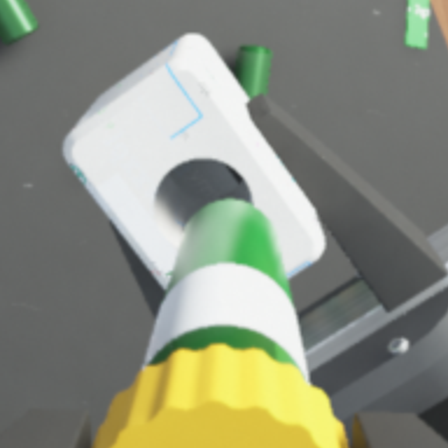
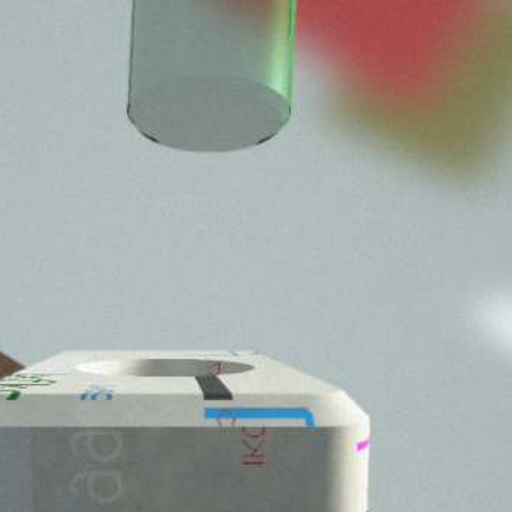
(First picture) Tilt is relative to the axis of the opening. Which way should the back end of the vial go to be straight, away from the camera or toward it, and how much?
Away from the camera, 6 degrees.
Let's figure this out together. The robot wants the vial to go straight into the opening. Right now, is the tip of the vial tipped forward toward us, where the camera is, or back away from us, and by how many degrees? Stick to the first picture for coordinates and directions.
Back away from us, 6 degrees.
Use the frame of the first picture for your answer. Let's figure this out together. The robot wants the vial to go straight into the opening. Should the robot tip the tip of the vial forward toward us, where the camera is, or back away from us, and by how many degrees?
Forward toward us, 6 degrees.
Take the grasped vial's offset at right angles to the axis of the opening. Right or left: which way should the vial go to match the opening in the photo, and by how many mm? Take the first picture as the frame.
Left, 6 mm
